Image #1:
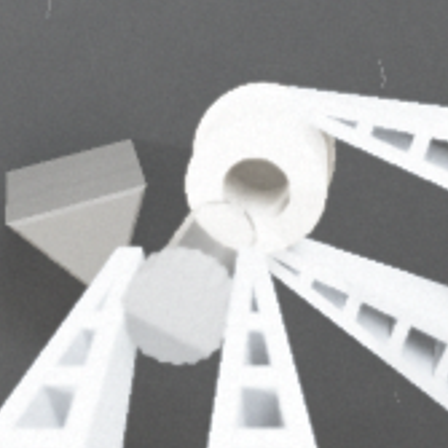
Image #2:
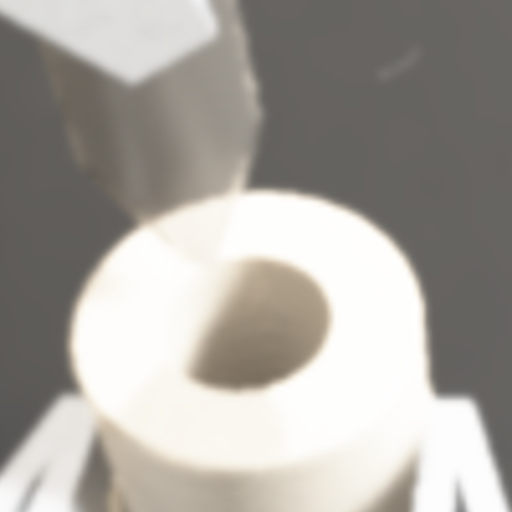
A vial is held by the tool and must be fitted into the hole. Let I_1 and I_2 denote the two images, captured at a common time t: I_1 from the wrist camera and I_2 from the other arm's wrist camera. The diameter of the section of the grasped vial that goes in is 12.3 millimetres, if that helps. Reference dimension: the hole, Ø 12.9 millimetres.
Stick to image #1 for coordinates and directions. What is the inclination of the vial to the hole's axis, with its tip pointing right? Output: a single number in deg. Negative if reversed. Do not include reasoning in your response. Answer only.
5.6
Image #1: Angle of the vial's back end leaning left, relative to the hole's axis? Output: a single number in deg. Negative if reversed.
5.6
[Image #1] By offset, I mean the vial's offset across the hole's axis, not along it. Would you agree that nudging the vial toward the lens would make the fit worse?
No
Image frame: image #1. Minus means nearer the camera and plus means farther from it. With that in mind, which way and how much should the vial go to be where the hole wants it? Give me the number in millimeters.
-3 mm
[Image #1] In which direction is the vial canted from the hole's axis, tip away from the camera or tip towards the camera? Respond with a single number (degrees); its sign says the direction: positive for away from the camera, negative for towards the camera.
-2.0
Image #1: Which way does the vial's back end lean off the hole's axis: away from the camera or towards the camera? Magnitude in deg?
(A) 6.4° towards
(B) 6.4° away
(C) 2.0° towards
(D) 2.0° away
D
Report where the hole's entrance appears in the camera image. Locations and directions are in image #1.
(256,190)
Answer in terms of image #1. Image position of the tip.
(234,209)
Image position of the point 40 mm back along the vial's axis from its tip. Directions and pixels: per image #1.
(174,314)
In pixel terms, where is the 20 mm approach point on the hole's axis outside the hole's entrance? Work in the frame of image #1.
(245,232)
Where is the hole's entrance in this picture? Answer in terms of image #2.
(246,321)
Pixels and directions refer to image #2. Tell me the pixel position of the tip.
(199,251)
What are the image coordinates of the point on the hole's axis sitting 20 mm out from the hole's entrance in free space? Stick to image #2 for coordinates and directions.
(202,129)
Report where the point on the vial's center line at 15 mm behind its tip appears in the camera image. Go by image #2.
(155,85)
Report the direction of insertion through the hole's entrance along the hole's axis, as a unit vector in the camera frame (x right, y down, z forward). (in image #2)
[-0.02, 0.54, 0.84]
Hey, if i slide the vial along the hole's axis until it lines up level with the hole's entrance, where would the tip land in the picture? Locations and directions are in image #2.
(210,293)
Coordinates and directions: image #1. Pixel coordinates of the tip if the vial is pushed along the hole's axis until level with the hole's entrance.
(237,200)
